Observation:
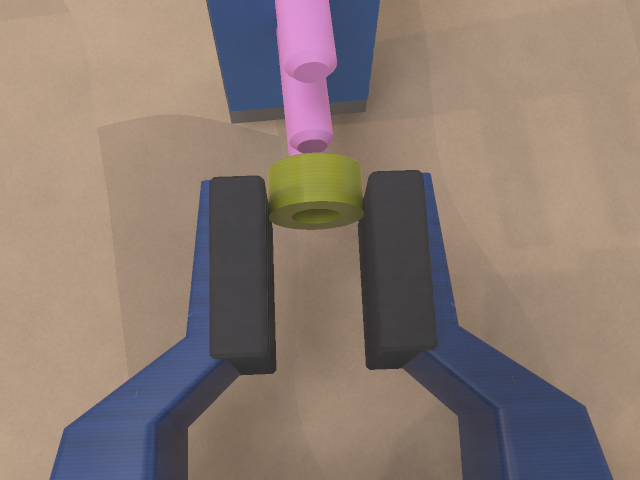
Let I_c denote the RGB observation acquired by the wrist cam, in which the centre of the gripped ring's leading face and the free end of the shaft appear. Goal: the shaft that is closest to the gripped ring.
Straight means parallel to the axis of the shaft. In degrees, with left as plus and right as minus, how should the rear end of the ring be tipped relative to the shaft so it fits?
-3.8°
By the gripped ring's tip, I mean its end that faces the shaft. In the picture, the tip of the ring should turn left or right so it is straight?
left
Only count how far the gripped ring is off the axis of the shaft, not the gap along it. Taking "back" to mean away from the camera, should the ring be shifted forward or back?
forward
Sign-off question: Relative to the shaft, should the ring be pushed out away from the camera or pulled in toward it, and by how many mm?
In toward the camera, 2.1 mm
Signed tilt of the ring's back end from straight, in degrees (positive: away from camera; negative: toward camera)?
+5.8°
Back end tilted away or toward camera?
away
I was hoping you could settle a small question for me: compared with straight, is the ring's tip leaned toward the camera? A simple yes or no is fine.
Yes
